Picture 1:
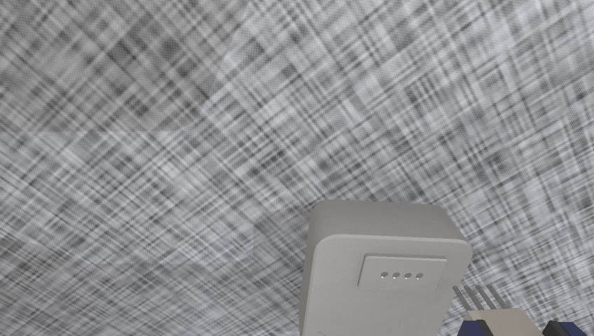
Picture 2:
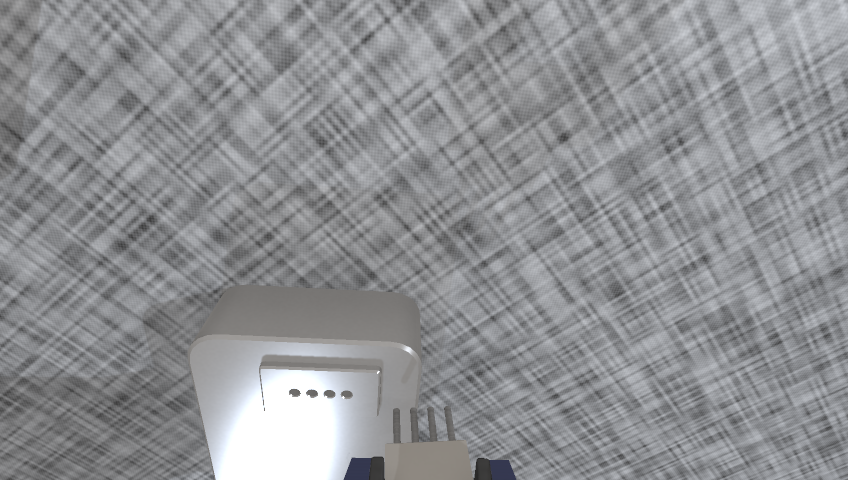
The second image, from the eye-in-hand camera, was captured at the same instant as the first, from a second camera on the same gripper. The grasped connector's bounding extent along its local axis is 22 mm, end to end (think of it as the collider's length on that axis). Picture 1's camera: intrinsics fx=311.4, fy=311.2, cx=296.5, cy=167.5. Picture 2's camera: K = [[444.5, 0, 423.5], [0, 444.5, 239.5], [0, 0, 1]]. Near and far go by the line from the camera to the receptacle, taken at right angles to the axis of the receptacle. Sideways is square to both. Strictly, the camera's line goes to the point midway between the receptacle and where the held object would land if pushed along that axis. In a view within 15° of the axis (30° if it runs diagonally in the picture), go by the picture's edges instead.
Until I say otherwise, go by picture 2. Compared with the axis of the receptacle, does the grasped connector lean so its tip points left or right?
Left
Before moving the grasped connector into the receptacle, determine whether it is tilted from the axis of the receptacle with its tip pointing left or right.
Left
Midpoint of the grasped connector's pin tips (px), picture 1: (471, 286)
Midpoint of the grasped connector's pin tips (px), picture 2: (421, 409)
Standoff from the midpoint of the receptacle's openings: 1.5 mm
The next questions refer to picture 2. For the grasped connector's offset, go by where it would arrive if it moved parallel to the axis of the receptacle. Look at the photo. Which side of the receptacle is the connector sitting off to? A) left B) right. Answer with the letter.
B
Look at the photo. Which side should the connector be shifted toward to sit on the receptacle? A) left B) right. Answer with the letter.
A
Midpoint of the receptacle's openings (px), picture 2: (320, 393)
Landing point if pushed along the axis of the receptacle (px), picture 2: (421, 403)
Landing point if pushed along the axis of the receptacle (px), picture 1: (469, 282)
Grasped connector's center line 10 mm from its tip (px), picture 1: (493, 317)
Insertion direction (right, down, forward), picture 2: [-0.03, -0.47, 0.88]
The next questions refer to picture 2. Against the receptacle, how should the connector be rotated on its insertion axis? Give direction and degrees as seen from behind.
Clockwise 3.4°
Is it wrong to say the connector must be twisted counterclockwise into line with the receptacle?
Yes
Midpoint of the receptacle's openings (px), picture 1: (402, 275)
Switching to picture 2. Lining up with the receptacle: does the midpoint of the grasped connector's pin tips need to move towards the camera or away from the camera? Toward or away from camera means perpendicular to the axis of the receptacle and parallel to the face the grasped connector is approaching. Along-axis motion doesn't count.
Towards
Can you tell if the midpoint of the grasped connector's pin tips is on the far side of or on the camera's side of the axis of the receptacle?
Far side
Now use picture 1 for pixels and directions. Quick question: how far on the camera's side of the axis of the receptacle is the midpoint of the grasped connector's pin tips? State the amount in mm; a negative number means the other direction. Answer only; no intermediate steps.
-13.4
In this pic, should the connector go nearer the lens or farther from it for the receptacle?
Nearer
